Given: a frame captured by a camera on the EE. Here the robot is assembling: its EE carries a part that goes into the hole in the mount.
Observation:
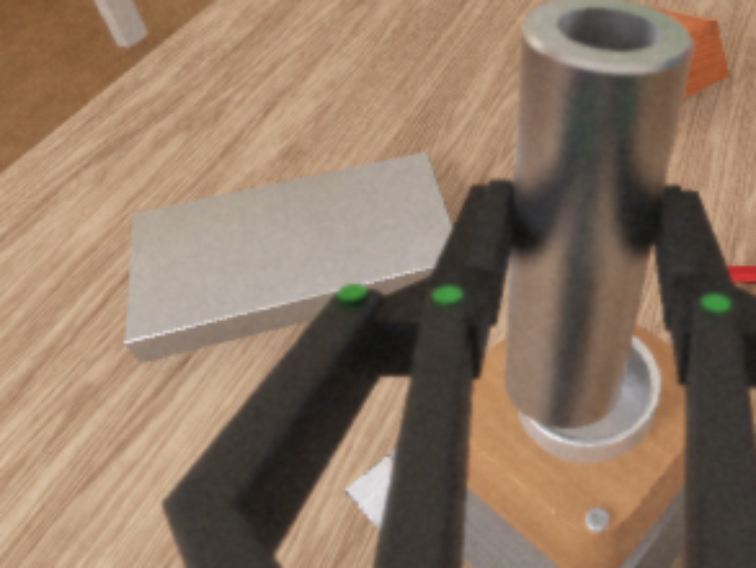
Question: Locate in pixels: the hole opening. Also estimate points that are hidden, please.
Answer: x=588, y=378

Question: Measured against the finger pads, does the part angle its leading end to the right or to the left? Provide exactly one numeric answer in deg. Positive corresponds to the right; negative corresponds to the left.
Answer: -5

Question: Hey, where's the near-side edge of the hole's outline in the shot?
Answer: x=587, y=436

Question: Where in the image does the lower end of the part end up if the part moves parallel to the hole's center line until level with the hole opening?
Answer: x=563, y=399

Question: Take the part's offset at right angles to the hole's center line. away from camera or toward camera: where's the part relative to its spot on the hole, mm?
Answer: toward camera, 6.7 mm

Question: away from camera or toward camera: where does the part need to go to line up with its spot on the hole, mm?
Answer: away from camera, 6.7 mm

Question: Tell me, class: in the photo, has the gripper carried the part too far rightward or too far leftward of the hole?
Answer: It has carried it too far leftward.

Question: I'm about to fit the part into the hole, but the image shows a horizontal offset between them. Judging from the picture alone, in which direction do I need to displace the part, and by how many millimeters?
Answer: Right, 6.5 mm.

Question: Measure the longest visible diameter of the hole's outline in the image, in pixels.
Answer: 127

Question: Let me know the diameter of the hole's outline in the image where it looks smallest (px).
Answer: 109

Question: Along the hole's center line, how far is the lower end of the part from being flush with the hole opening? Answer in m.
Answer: 0.0098 m

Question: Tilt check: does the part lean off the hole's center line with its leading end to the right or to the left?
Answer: left

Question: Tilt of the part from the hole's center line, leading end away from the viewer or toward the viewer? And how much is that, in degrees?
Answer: 8° toward

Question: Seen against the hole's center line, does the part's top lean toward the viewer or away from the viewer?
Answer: away

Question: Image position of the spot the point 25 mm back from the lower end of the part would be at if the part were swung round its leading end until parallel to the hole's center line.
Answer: x=563, y=321
